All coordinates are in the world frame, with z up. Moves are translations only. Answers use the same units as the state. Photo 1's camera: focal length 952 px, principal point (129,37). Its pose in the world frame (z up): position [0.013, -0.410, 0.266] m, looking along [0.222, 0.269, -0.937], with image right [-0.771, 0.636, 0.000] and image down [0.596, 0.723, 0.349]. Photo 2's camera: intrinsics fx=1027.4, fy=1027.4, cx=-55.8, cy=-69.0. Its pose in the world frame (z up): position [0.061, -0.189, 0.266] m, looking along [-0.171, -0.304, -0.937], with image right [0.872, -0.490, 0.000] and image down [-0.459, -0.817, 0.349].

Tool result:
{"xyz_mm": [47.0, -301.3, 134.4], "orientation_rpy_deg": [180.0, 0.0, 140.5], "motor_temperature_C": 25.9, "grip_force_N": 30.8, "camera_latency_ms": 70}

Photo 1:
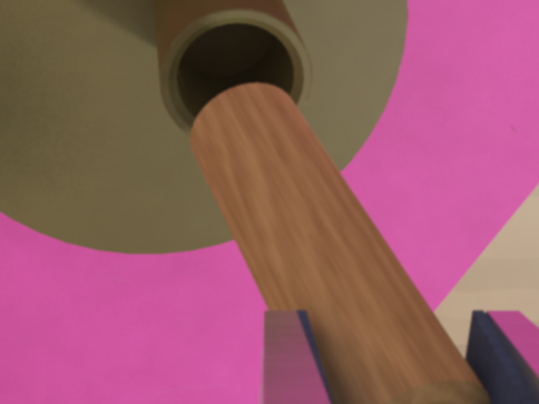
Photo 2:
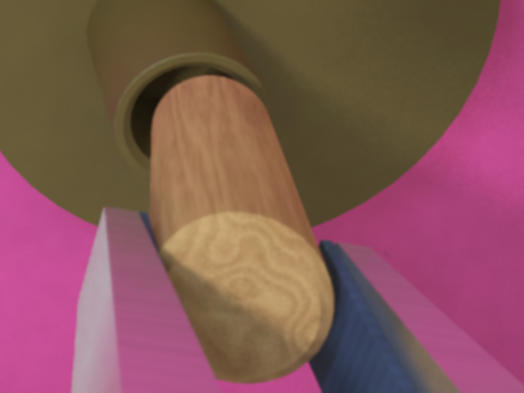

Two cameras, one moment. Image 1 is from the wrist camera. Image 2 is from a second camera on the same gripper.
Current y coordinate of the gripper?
-301.3 mm
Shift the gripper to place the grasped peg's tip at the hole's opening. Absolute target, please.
[43.5, -305.6, 122.5]
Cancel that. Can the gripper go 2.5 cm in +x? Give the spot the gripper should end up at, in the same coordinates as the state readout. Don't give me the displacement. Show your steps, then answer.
Now at [47.0, -301.3, 134.4]
Move by [25.0, 0.0, 0.0]
x: 47.0 + 25.0 = 72.0
y: -301.3 + 0.0 = -301.3
z: 134.4 + 0.0 = 134.4
So: [72.0, -301.3, 134.4]
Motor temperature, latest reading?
25.9 C
